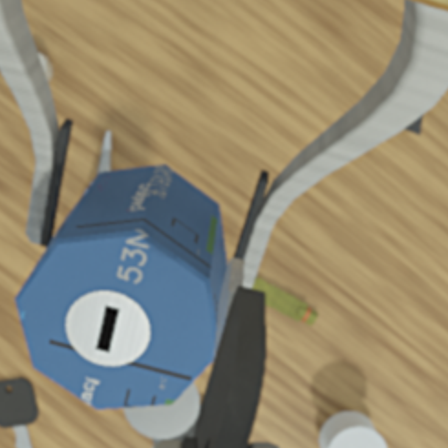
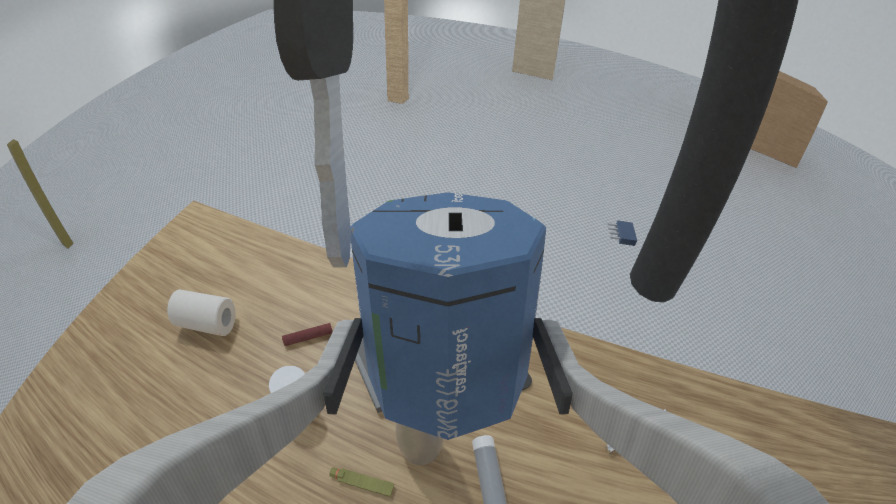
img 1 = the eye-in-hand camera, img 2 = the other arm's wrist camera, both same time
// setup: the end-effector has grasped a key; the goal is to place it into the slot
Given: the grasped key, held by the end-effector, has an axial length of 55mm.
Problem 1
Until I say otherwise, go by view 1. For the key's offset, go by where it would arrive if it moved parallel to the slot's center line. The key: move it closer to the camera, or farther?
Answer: Farther
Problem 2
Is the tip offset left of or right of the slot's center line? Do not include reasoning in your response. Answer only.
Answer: Right
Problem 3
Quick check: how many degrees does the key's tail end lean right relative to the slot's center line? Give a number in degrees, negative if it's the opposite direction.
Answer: 0
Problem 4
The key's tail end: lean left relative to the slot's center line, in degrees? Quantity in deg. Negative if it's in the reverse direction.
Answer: 0
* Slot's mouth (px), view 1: (107,329)
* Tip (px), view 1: (233,271)
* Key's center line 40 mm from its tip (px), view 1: (222,409)
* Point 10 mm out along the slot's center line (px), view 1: (97,358)
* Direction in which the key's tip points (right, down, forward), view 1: [0.06, -0.44, 0.90]
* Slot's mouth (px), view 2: (455,221)
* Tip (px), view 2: (341,263)
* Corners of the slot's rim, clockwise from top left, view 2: (448,212), (461,212), (463,231), (448,231)
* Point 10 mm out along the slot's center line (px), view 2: (455,170)
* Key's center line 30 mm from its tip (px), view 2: (323,62)
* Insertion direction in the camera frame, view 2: [0.00, 0.89, 0.45]
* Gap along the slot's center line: 0.02 cm
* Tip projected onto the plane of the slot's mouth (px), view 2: (341,264)
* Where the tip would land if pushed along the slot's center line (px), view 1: (233,270)
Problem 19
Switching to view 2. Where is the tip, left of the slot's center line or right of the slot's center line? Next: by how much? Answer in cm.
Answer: Left, 1.96 cm
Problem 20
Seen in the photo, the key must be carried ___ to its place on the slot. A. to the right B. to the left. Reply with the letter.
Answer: A
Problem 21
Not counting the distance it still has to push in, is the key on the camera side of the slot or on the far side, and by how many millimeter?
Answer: On the camera side, 14.8 mm.
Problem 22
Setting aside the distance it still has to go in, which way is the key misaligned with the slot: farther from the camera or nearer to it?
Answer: Nearer
